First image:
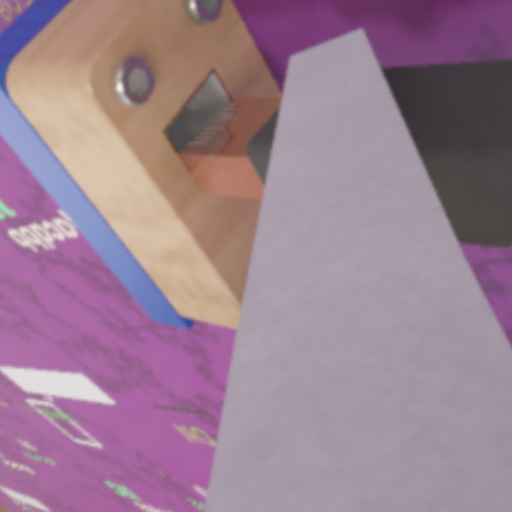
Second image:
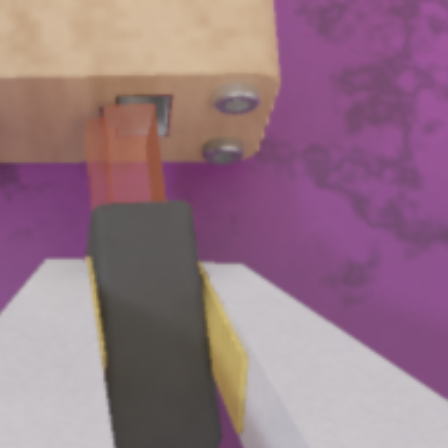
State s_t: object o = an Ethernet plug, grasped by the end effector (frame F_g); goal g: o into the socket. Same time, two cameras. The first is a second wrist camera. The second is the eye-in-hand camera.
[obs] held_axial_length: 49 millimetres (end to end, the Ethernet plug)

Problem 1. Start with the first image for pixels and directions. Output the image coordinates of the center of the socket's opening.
(201, 120)
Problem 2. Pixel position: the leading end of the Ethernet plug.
(215, 145)
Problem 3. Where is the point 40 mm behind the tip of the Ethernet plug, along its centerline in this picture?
(487, 151)
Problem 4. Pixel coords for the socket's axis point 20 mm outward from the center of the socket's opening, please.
(323, 124)
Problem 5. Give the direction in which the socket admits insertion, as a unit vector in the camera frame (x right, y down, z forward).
[-0.75, -0.07, 0.66]
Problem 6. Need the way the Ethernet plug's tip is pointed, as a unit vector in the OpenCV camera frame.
[-0.70, -0.05, 0.72]
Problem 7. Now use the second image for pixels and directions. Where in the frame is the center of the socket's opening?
(142, 116)
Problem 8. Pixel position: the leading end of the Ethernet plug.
(125, 125)
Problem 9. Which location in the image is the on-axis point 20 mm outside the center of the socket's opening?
(145, 251)
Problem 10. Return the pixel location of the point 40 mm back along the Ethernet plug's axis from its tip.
(156, 419)
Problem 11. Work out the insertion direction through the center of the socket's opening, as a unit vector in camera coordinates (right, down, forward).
[0.03, -0.92, 0.40]
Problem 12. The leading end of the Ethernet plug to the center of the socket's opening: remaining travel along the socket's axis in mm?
2.4 mm
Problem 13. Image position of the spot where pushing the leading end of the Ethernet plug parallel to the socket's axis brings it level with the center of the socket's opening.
(125, 109)
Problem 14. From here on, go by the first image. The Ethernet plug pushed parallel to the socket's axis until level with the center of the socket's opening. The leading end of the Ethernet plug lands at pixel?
(201, 145)
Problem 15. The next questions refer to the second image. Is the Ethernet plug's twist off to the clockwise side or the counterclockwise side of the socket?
clockwise
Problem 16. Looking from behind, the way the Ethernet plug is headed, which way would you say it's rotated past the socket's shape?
Clockwise.
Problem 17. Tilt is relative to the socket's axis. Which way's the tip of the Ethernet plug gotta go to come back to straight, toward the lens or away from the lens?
Toward
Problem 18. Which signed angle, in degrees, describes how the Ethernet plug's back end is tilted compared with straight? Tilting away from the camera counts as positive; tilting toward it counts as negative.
-2°
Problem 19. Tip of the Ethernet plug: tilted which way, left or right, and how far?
5° to the left
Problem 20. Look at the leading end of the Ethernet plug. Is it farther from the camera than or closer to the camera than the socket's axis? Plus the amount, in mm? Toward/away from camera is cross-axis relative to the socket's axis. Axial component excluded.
Closer, 2.3 mm
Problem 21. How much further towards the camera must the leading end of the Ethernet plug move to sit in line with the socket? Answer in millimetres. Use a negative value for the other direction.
-2.3
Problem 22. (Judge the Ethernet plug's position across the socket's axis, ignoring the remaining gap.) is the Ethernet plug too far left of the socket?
yes
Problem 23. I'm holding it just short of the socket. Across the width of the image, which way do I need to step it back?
To the right.
